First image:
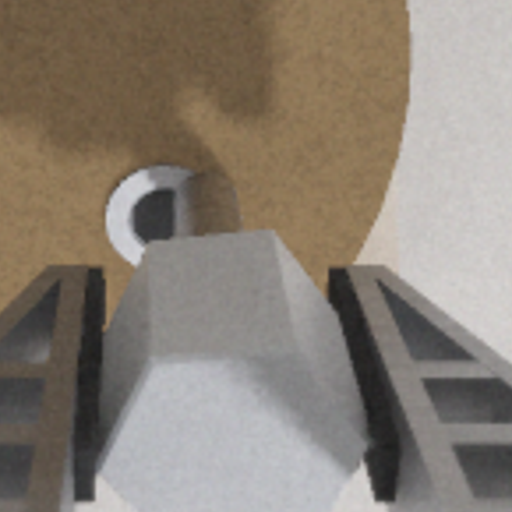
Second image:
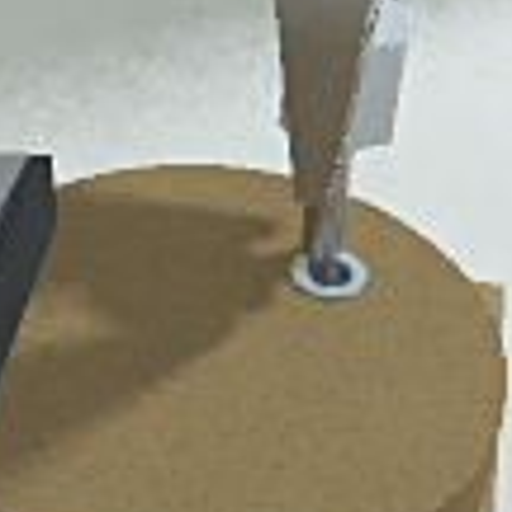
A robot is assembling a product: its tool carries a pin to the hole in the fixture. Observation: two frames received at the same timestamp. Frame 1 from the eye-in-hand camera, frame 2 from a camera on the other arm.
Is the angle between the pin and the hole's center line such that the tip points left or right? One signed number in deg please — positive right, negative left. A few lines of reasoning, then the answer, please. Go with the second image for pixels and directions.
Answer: Tip at (319, 252)
10 mm back along its center line: (325, 208)
If it were straight, that would be at (325, 208)
The difference has a component of 0.0 px left
At about 5.68 px/mm, that's 0.0 / 5.68 = 0.0 mm
Its back end leans asin(0.0 / 10) = 0° that way
=> 0
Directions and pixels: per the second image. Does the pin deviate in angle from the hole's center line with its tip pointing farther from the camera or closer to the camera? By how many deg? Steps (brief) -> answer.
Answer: If it were straight, the pin would be seen about 51° from end-on
It's seen about 51° from end-on
Its back end leans 51 - 51 = 0°
=> 0 deg
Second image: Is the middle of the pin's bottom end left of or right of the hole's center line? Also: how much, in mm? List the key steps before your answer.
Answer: Tip at (319, 252), hole at (329, 272)
Gap along the axis ≈ 0.2 mm
Pushed straight in, it lands at (319, 252)
Its miss has a component of 12.2 px left
Scale that way ≈ 5.61 px/mm
Offset = 12.2 / 5.61 = 2.2 mm
=> left, 2.2 mm
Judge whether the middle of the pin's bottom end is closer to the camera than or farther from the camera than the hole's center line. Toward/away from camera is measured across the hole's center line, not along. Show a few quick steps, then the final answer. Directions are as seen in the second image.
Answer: The second image: tip at (319, 252), hole at (329, 272)
The first image: tip at (205, 198), hole at (164, 220)
Let g be the gap along the axis, d the offset away from the second image's camera, and s the offset to the right in the second image
s ≈ -2.2 mm
In the second image it looks 3.3 mm out along the axis: 0.77 g + 0.64 d = 3.3
In the first image it looks 4.8 mm across the axis (right is positive): 0.99 d + 0.11 s = 4.8
Solving: g = 0.1 mm, d = 5.1 mm
=> farther
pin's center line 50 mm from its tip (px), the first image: (233, 455)
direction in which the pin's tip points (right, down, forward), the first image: [0.00, -0.44, 0.90]
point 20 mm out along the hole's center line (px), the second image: (341, 182)
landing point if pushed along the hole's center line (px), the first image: (205, 197)
